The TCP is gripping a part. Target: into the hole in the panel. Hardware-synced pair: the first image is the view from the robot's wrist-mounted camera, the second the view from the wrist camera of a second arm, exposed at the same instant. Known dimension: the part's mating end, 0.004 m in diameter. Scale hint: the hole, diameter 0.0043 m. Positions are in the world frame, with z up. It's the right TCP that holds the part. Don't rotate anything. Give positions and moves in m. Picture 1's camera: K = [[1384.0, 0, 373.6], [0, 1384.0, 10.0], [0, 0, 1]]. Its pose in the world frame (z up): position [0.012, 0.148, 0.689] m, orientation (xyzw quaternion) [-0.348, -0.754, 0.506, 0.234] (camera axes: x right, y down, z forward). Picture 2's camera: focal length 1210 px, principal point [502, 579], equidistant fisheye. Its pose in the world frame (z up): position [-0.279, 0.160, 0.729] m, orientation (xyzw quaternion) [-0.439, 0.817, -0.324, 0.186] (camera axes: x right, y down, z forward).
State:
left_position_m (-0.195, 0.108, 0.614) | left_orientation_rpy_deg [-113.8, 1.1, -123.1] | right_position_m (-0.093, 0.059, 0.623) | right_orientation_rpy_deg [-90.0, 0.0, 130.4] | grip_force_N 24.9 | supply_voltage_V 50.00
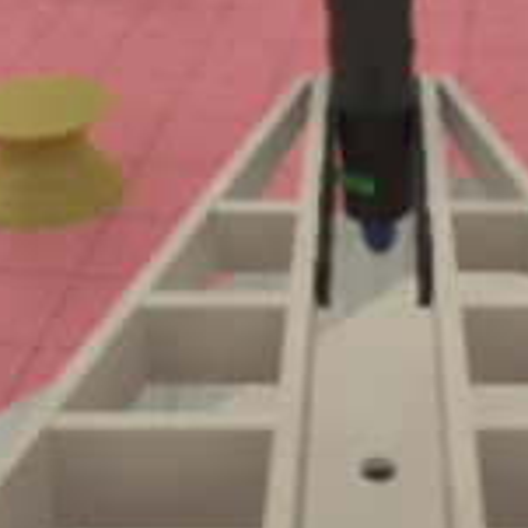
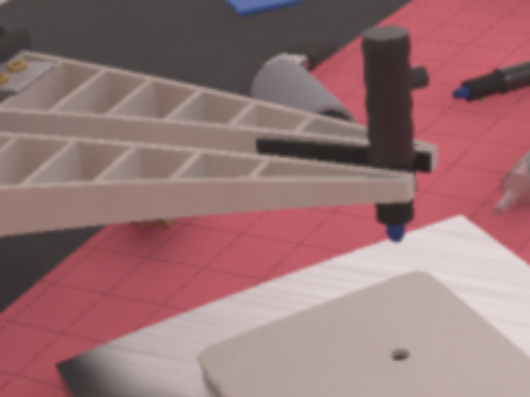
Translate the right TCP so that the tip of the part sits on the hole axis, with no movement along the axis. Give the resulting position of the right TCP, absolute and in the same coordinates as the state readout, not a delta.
(-0.092, 0.060, 0.623)
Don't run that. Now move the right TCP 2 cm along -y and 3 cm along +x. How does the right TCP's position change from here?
(0.030, -0.020, 0.000)
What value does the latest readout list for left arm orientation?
[-113.8, 1.1, -123.1]
